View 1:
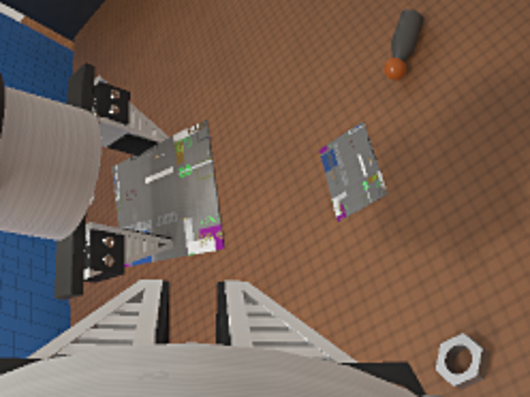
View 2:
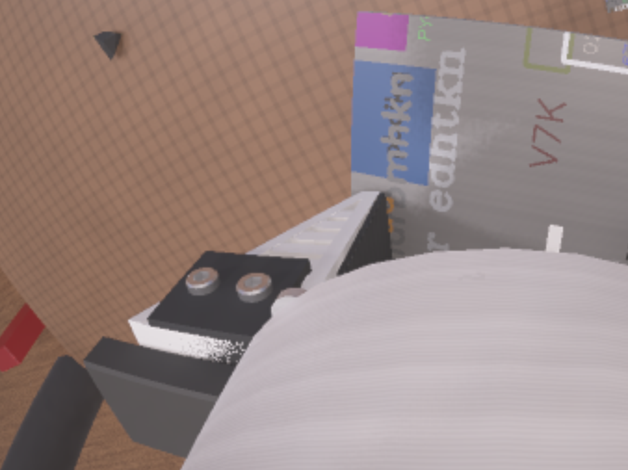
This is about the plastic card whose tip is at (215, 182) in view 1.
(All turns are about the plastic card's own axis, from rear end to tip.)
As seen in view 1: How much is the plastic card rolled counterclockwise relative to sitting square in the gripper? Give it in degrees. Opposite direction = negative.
12
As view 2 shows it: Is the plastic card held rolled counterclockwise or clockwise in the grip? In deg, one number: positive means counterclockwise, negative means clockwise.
-12
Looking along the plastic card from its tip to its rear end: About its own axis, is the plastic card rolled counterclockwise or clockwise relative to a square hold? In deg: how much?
counterclockwise, 12 deg
